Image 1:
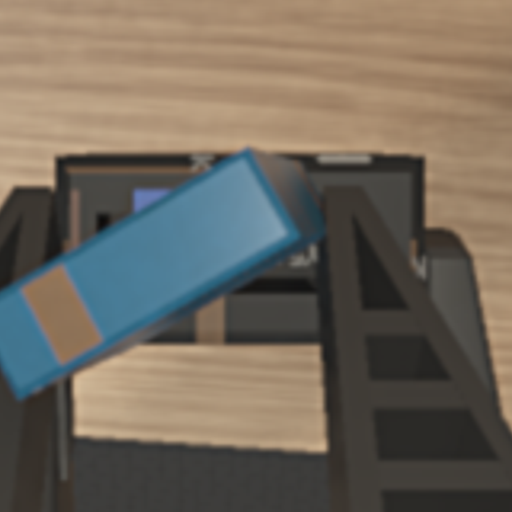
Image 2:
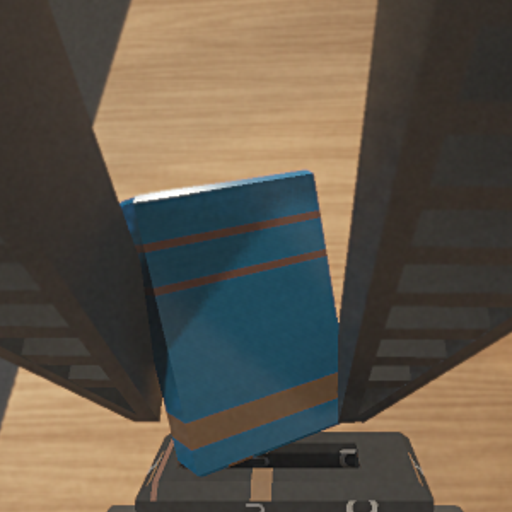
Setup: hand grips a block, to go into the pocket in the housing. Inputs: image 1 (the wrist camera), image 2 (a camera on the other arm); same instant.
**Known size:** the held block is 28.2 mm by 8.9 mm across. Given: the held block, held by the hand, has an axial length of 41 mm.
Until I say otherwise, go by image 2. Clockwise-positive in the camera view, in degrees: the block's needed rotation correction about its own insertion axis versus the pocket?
30.2°
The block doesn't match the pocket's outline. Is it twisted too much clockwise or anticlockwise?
anticlockwise
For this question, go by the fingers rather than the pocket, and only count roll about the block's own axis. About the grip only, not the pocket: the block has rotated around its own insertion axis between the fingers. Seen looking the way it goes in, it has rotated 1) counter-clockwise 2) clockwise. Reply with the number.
1
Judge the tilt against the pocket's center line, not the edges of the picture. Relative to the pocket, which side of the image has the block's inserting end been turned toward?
Right
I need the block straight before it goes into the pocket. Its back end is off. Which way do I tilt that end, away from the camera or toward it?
Toward the camera.
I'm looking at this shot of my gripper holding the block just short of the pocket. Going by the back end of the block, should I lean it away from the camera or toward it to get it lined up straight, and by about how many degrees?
Toward the camera, 3.4°
